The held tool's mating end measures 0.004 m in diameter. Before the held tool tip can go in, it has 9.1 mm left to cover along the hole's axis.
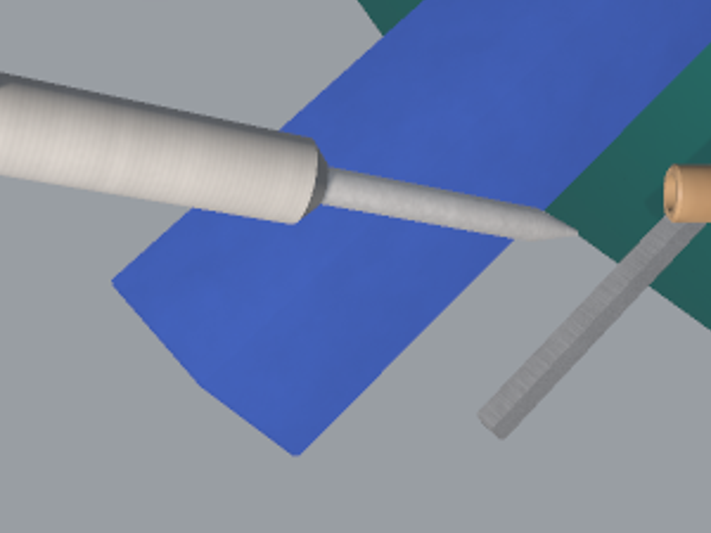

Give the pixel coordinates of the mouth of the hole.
[670, 193]
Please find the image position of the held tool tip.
[577, 233]
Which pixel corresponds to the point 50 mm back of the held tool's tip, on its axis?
[132, 148]
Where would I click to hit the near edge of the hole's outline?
[675, 193]
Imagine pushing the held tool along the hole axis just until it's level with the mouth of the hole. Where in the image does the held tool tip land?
[650, 233]
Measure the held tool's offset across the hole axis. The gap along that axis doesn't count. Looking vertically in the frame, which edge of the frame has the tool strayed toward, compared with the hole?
The bottom edge
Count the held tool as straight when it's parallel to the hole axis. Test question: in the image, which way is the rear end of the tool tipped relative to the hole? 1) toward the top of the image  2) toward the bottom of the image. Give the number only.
1
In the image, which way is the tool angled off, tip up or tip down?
Tip down
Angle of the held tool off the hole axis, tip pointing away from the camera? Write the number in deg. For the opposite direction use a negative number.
18
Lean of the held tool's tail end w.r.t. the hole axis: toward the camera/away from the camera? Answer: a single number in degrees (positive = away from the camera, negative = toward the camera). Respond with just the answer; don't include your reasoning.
-18
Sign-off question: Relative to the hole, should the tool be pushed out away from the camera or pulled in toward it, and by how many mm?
In toward the camera, 8.1 mm
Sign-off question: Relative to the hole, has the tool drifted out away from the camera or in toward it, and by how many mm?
Out away from the camera, 8.1 mm
